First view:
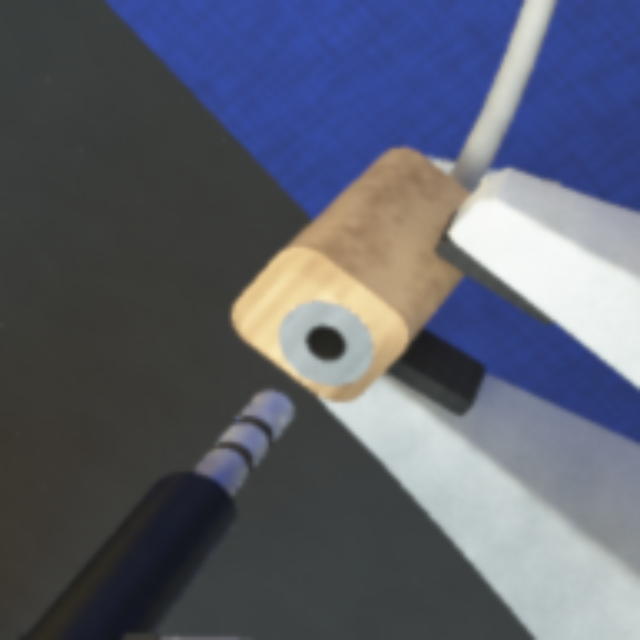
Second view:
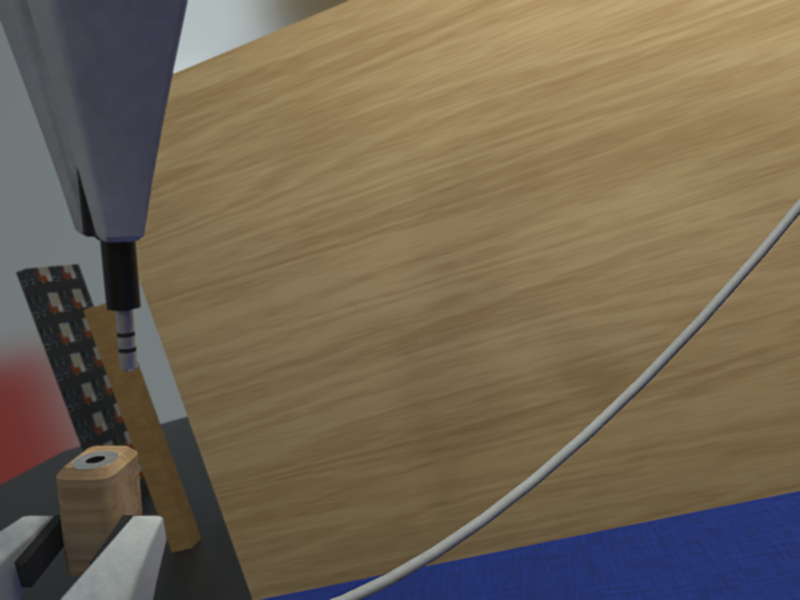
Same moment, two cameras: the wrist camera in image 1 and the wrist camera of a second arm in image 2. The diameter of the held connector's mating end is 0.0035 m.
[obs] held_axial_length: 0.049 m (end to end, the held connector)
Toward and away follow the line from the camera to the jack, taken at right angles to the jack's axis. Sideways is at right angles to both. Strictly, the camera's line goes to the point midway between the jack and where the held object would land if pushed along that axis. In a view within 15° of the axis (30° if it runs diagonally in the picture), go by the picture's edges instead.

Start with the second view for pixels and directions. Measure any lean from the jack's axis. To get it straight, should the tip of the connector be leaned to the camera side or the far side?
Lean it 2° to the camera side.

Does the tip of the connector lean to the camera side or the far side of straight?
It leans to the far side, by 2°.

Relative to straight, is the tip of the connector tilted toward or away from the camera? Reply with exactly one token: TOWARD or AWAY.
AWAY

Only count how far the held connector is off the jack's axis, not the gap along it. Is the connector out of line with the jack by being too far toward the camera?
Yes

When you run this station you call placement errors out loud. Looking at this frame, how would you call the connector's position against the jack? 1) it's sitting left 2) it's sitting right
2

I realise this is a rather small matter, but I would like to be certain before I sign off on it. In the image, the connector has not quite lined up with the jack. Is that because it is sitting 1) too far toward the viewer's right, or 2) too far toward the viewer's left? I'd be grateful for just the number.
1
